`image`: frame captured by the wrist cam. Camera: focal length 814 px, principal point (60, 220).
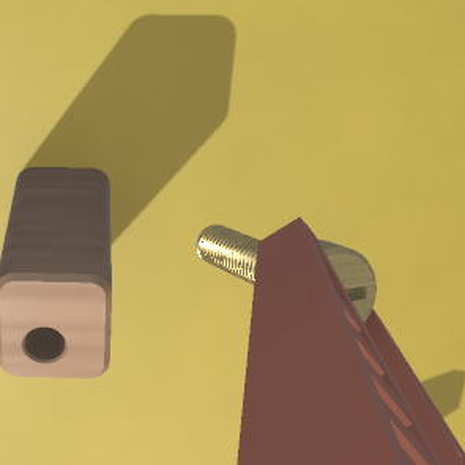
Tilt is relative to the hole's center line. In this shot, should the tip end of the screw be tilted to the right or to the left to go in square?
It should be tilted to the right.
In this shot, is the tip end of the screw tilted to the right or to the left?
It's tilted to the left.
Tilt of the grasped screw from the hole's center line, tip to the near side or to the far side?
Far side
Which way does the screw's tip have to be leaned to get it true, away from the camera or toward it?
Toward
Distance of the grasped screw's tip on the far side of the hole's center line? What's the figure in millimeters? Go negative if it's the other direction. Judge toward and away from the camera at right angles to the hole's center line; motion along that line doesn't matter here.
-26.1
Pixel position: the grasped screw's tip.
(213, 243)
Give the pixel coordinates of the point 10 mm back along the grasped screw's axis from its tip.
(239, 254)
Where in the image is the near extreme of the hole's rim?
(42, 328)
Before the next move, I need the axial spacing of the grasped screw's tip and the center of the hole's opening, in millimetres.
3.2
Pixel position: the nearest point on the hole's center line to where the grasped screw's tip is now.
(43, 354)
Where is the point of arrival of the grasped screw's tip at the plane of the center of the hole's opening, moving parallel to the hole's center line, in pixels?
(211, 235)
